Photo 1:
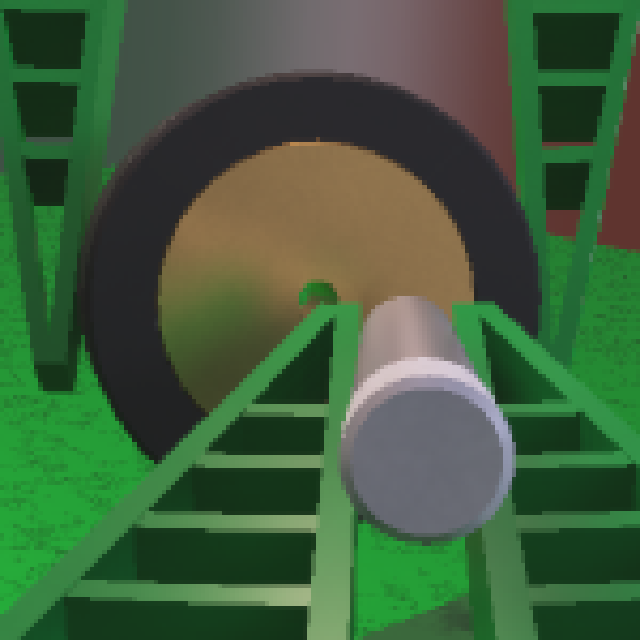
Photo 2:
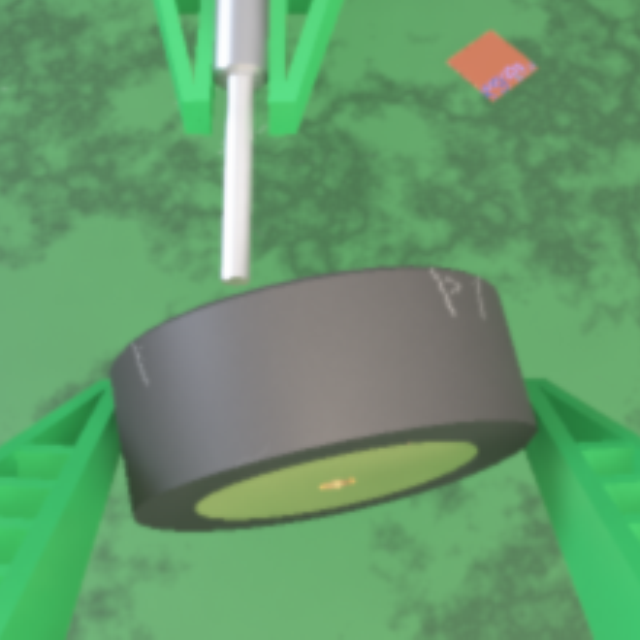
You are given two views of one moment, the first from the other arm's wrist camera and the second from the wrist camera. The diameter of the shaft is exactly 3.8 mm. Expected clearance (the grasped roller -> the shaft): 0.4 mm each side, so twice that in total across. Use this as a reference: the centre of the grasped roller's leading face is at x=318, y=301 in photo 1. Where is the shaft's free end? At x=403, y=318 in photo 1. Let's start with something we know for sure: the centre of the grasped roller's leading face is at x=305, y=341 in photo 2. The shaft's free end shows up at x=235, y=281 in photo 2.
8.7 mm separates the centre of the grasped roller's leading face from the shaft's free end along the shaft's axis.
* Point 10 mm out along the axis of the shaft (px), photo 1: x=402, y=311
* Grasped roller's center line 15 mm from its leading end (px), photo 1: x=296, y=293
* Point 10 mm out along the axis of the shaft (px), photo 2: x=234, y=352
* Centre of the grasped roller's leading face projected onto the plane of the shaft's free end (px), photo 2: x=305, y=278
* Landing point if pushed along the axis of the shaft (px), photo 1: x=315, y=306
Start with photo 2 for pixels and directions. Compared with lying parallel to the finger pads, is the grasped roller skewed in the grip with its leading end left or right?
Left
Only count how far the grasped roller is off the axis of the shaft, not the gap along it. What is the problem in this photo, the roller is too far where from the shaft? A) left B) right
B
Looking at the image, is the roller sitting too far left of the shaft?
No
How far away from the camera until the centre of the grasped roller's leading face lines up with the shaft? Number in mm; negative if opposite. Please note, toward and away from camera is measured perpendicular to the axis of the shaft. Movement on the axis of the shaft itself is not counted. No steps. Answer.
1.5
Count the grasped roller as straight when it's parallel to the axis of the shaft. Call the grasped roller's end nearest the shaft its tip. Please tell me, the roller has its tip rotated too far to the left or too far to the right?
Too far to the left.
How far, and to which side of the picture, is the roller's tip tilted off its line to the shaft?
12° to the left
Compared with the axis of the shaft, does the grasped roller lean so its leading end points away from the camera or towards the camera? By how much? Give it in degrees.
Away, 1°
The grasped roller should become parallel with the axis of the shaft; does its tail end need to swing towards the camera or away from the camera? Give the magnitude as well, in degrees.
Away, 1°
